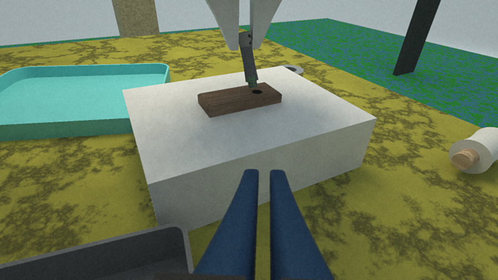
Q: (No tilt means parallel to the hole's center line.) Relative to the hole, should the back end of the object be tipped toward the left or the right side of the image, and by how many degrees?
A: Toward the right side, 12 degrees
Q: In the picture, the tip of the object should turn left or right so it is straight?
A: left
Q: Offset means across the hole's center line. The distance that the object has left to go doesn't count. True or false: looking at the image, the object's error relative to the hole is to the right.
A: False
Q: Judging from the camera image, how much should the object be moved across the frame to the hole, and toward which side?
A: 3 mm toward the right
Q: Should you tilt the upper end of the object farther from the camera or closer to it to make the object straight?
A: closer
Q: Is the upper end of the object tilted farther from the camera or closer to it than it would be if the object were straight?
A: farther
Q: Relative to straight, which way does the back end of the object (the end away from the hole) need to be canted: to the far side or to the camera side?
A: Camera side
